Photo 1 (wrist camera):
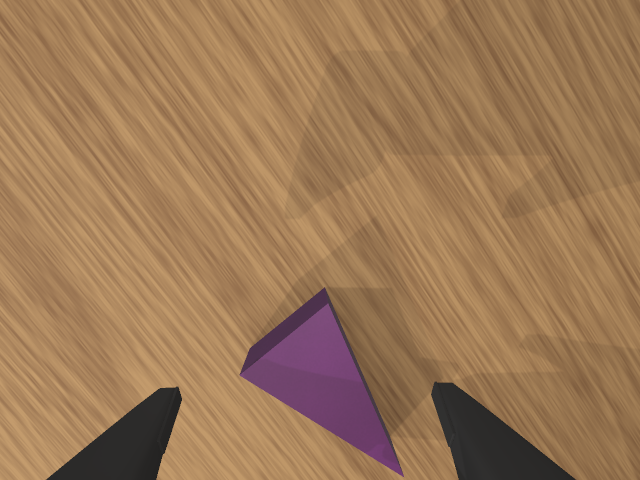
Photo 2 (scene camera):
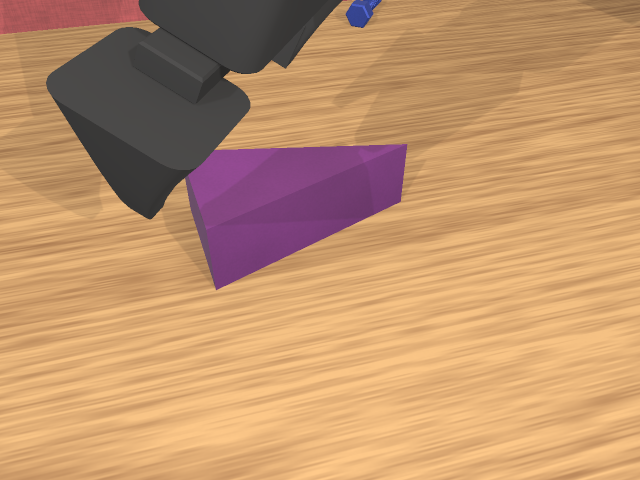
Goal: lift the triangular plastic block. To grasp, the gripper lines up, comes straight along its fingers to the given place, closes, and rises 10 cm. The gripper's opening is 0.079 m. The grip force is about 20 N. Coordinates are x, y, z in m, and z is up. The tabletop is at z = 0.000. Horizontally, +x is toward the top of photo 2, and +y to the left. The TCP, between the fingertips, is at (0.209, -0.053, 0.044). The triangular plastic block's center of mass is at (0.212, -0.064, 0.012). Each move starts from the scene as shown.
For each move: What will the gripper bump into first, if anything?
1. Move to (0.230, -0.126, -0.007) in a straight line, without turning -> The table
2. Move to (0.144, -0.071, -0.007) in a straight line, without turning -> The triangular plastic block
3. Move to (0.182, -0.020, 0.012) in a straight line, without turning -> The triangular plastic block
